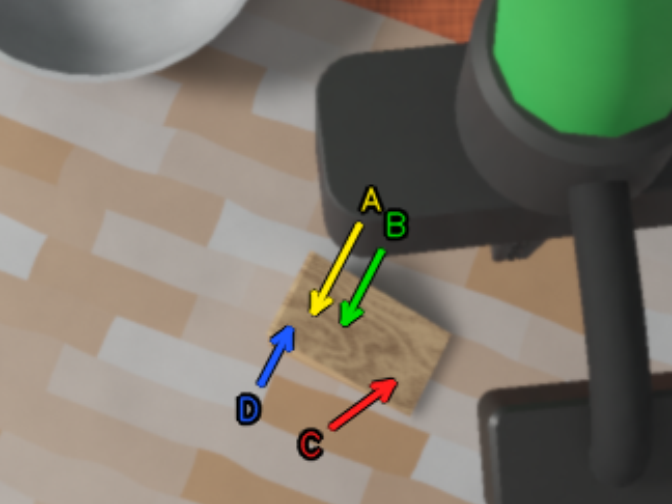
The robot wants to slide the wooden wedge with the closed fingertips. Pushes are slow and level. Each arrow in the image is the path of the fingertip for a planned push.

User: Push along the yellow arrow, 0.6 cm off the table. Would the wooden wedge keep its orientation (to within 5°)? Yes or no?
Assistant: No

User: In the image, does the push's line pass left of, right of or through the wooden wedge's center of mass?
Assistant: Left of it

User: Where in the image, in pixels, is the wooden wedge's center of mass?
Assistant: [341, 327]

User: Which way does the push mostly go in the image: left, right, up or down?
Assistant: down

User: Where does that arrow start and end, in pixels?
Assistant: From [359, 225] to [314, 311]
